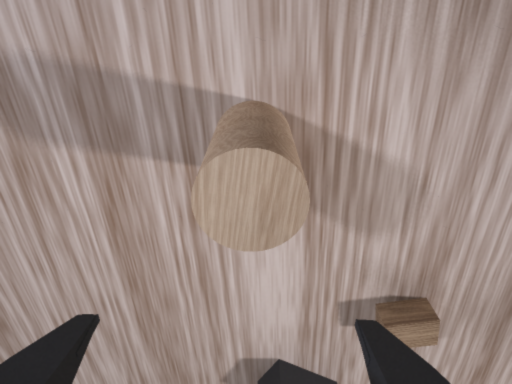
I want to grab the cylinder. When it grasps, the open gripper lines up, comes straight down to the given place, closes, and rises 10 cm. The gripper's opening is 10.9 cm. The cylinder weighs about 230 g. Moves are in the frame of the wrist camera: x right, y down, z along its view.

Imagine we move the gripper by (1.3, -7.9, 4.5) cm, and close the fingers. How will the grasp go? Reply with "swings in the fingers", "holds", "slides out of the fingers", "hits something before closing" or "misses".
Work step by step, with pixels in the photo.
Open fingertips: (160, 147) and (353, 151)
Their height above the table: 9.8 cm
Way in: clear.
The fingers overlap it by 1.6 cm from their tips.
They meet a corner or a slope.
That's too steep for friction to hold.
Answer: slides out of the fingers
